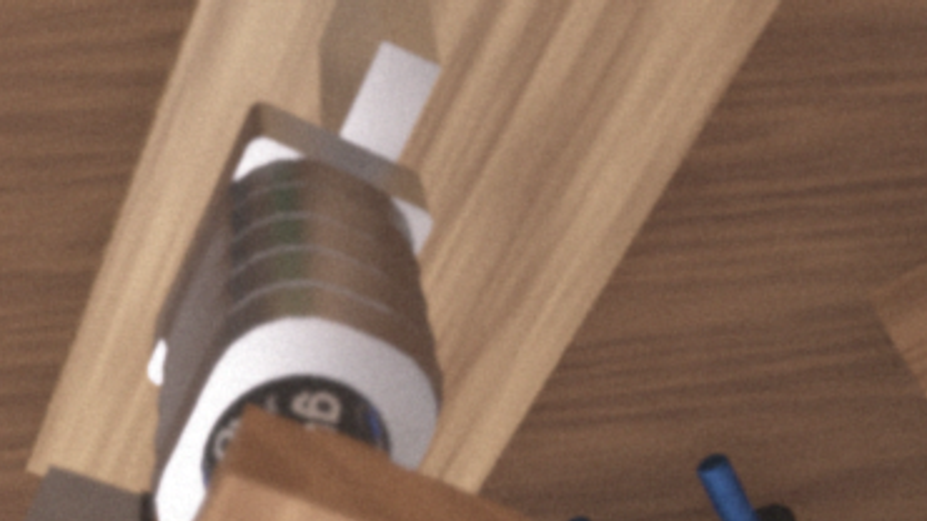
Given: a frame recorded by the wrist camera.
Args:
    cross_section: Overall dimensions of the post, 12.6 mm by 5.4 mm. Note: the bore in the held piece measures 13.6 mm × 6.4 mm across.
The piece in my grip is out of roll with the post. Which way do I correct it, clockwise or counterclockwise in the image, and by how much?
Counterclockwise, by 2°.

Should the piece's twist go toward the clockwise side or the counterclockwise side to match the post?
counterclockwise

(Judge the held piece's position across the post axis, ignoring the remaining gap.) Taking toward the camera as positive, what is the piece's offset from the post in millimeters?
-11 mm

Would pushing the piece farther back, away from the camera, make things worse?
Yes

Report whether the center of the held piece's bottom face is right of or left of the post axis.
Left

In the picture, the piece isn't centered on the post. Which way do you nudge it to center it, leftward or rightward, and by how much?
Rightward, 9 mm

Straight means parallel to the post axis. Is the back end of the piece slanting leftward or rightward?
It slants rightward.

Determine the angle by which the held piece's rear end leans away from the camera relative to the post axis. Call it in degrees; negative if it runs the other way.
-1

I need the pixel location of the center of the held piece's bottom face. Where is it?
[284, 255]

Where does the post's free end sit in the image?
[379, 124]

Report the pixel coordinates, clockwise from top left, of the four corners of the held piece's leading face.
[254, 94], [426, 175], [309, 394], [150, 330]

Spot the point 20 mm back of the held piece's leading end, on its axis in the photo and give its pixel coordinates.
[289, 362]

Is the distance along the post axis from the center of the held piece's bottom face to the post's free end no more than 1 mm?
Yes

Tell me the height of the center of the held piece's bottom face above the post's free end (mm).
1 mm

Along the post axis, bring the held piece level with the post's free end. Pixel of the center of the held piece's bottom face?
[284, 251]

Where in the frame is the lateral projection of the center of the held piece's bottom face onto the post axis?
[380, 127]
